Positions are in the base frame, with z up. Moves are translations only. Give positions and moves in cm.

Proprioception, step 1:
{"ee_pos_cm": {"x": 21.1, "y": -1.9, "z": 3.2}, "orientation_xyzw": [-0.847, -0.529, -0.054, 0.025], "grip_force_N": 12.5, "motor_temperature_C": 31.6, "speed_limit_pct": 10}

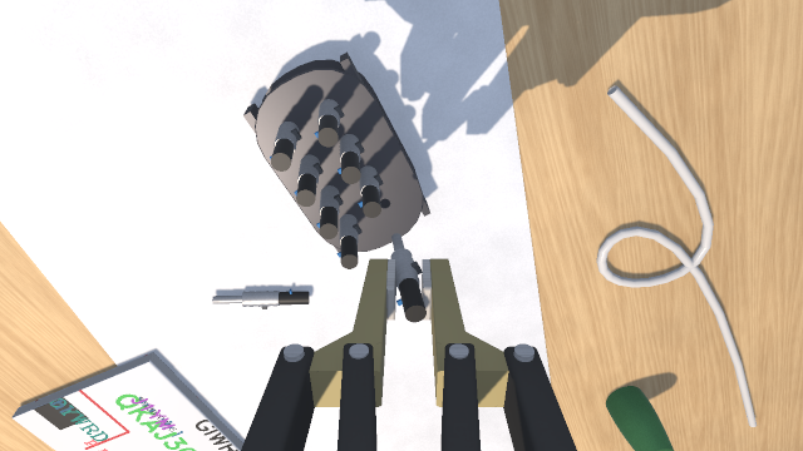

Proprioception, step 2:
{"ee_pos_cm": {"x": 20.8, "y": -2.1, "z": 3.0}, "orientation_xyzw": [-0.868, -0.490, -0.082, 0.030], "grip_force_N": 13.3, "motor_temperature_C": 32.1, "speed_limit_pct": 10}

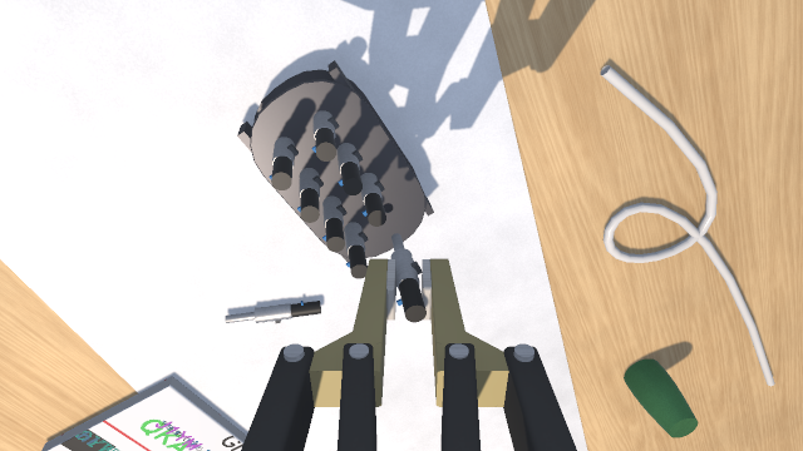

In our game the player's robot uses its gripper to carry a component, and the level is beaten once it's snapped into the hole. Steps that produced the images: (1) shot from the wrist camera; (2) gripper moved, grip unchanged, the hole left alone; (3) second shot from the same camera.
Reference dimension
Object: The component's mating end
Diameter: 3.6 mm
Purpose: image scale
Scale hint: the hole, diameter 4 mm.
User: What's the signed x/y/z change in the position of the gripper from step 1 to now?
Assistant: {"x": -0.3, "y": -0.2, "z": -0.2}
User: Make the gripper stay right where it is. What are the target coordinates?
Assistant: {"x": 20.8, "y": -2.1, "z": 3.0}
